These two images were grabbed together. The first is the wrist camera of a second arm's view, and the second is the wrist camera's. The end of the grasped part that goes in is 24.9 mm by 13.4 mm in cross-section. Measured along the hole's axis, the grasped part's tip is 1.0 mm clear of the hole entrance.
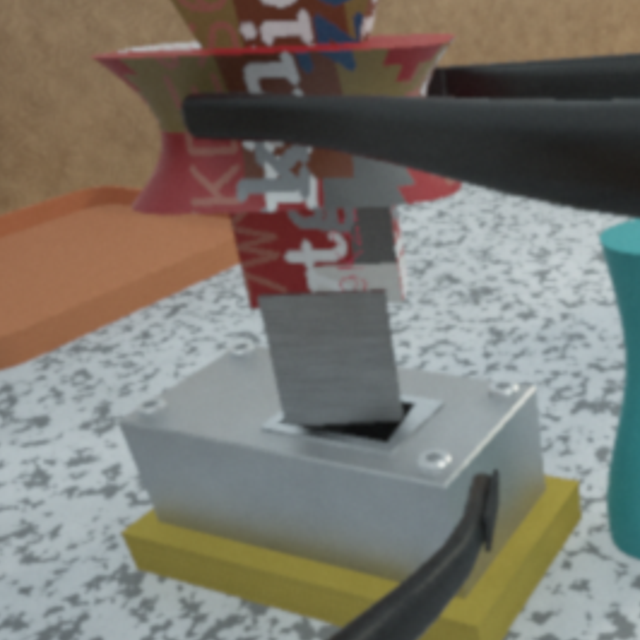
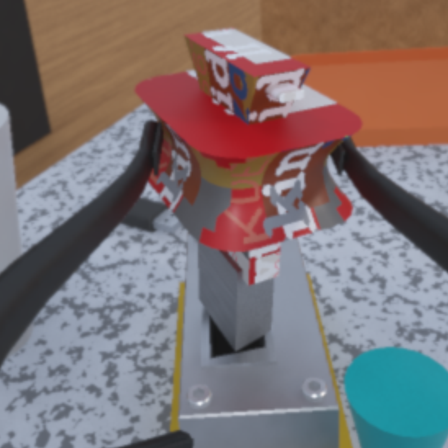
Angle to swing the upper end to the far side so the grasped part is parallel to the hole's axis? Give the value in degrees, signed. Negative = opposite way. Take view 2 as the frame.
0

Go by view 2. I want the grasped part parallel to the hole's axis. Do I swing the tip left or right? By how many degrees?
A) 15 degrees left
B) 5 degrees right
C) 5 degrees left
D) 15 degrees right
B

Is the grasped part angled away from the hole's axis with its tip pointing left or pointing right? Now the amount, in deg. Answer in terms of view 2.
Left, 5 degrees

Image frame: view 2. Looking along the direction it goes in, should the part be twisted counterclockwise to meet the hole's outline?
No.

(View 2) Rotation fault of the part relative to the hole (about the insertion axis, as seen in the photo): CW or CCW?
CCW
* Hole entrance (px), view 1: [353, 413]
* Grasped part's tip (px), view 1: [350, 410]
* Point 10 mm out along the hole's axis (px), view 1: [343, 373]
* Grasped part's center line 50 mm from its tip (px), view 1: [309, 169]
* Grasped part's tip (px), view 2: [235, 318]
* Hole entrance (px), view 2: [236, 321]
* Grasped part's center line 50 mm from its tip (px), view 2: [239, 174]
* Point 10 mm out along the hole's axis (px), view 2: [234, 295]
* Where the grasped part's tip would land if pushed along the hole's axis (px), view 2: [235, 321]
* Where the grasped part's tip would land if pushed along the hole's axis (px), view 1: [351, 413]
